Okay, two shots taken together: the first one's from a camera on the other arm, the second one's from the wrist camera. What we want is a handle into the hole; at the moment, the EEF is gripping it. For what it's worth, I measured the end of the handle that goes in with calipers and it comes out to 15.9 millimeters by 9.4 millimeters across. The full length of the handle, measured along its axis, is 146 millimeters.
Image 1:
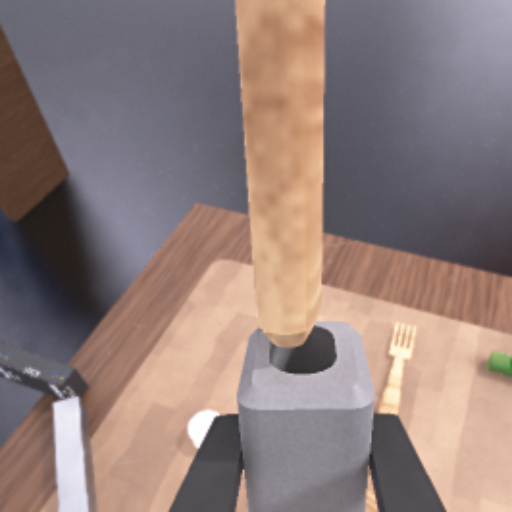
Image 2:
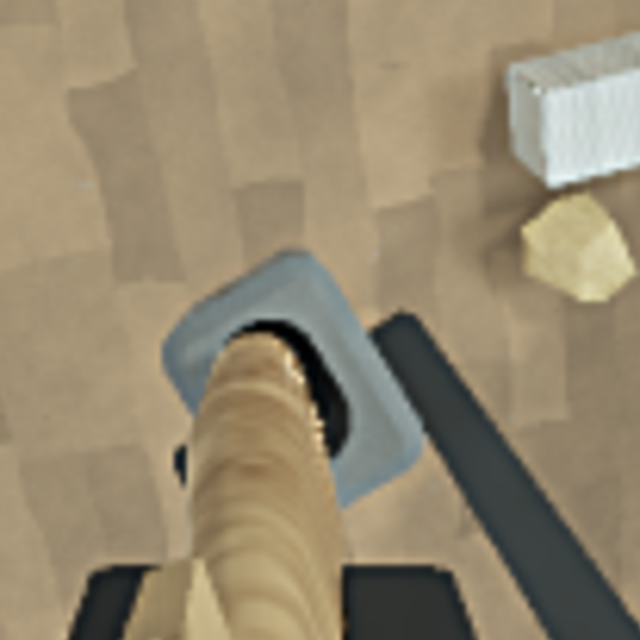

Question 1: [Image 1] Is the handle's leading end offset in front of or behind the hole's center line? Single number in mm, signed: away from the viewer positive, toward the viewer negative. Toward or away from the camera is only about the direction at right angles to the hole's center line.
0.7
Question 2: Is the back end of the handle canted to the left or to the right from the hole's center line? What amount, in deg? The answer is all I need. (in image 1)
0°
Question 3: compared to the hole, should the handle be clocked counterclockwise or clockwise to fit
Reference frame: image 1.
counterclockwise
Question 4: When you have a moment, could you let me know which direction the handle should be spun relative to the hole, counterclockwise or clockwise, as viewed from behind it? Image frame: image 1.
Counterclockwise
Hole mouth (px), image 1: [302, 347]
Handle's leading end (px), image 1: [291, 334]
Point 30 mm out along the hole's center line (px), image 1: [300, 159]
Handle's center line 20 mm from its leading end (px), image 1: [288, 215]
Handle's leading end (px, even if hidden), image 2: [266, 402]
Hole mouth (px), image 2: [285, 395]
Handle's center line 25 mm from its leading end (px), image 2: [266, 438]
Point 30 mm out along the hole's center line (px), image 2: [288, 438]
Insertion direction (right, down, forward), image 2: [0.04, -0.12, 0.99]
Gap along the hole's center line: 2.1 mm
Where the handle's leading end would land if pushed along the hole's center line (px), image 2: [266, 399]
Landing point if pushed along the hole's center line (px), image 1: [291, 345]
